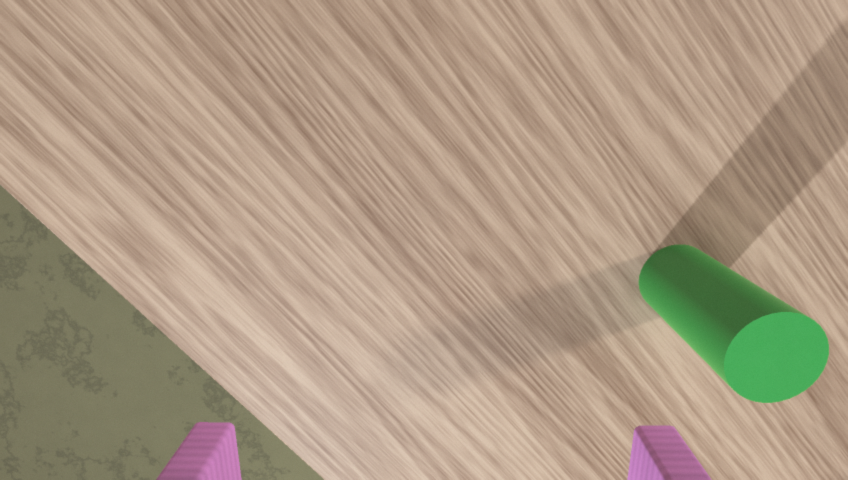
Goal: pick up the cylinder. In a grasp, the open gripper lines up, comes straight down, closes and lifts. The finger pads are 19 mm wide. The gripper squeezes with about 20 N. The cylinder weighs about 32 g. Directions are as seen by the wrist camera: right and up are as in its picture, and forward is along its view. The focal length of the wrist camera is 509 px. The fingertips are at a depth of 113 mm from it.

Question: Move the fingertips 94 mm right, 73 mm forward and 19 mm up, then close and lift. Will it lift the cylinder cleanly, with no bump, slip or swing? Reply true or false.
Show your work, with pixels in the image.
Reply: Open fingertips: [567, 324] and [805, 325]
Their height above the table: 14 mm
Way in: clear.
The fingers overlap it by 47 mm from their tips.
Width at the pads: 26 mm
Once gripped, the pads press on it about 10° from head-on.
Weight: about 32 g
Center of mass: [716, 311], 10 mm horizontally from the middle of where it's gripped
The pads can hold that.
Answer: true

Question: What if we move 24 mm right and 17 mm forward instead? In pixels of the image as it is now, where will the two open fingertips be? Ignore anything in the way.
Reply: [358, 434] and [698, 437]

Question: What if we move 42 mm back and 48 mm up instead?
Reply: [131, 249] and [751, 250]

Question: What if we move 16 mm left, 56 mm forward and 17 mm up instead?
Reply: [252, 337] and [511, 338]

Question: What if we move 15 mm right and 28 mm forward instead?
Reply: [328, 419] and [641, 421]
